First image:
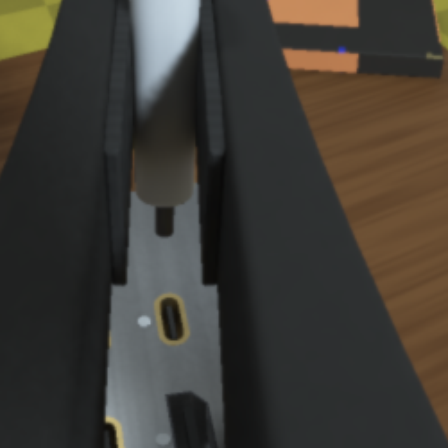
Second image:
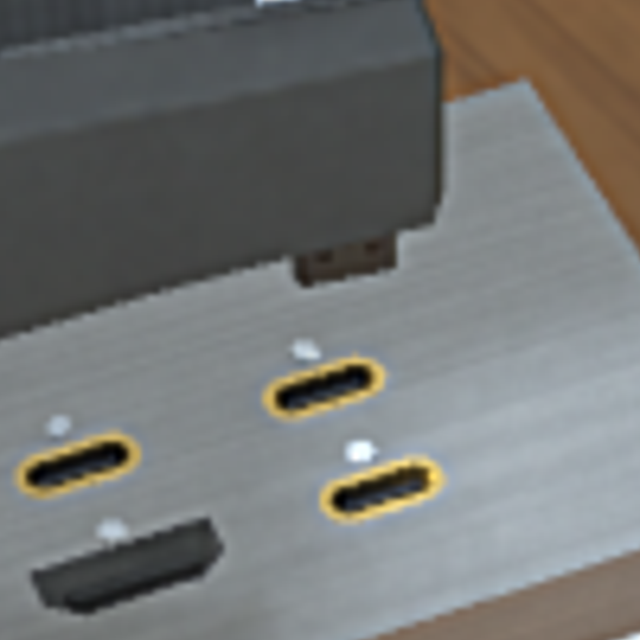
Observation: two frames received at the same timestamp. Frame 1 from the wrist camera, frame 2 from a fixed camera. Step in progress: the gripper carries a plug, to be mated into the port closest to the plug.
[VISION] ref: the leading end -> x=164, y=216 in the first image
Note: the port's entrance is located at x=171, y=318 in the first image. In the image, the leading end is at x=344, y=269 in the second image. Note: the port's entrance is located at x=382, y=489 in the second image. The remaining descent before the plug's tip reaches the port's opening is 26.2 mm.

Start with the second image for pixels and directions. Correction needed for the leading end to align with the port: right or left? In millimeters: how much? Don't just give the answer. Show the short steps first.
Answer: Leading end at x=344, y=269, port at x=382, y=489
Gap along the axis ≈ 26.2 mm
Pushed straight in, it lands at x=352, y=499
Its miss has a component of 30.1 px left
Scale that way ≈ 12.25 px/mm
Offset = 30.1 / 12.25 = 2.5 mm
Answer: Right, 2.5 mm
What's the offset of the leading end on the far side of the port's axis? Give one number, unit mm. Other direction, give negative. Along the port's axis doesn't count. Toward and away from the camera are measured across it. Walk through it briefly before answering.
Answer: The second image: leading end at x=344, y=269, port at x=382, y=489
The first image: leading end at x=164, y=216, port at x=171, y=318
Let g be the gap along the axis, d the offset away from the second image's camera, and s the offset to the right in the second image
s ≈ -2.5 mm
In the second image it looks 16.8 mm out along the axis: 0.67 g + 0.74 d = 16.8
In the first image it looks 0.2 mm across the axis (right is positive): -0.96 d + 0.29 s = 0.2
Solving: g = 26.1 mm, d = -1.0 mm
Answer: -1.0
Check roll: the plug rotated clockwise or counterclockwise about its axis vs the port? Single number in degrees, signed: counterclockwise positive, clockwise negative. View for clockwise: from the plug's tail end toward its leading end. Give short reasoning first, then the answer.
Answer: Across its leading end, its midline runs from x=292, y=279 to x=396, y=259
Matched to the port, that would run from x=295, y=285 to x=394, y=254
So it's rolled about 8° clockwise
Answer: -8
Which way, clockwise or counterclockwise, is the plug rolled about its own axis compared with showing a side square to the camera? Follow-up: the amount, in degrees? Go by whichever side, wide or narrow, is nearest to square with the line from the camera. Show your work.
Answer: Across its leading end, its midline runs from x=292, y=279 to x=396, y=259
Square to the camera, that would run from x=291, y=270 to x=398, y=269
So it's rolled about 14° counterclockwise
Answer: Counterclockwise, 14 deg
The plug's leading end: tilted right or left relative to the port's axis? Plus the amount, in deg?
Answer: Left, 1 deg
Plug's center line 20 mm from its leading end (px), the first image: x=164, y=97
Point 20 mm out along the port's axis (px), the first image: x=164, y=233
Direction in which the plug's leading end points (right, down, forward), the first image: [0.00, 0.83, 0.56]
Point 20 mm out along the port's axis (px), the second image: x=378, y=317
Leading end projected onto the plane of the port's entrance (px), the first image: x=173, y=331
